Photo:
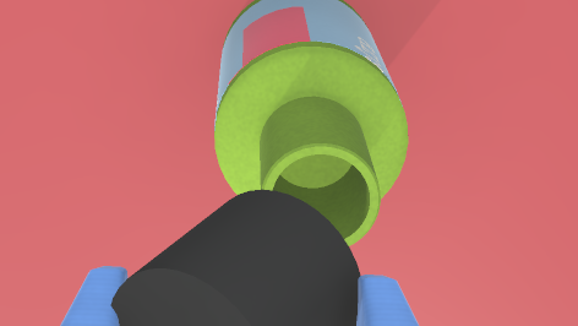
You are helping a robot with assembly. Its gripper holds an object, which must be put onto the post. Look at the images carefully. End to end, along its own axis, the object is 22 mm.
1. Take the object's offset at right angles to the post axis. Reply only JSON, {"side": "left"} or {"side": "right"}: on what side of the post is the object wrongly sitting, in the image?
{"side": "left"}
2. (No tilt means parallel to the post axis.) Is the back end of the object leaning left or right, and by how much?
Left, 30°
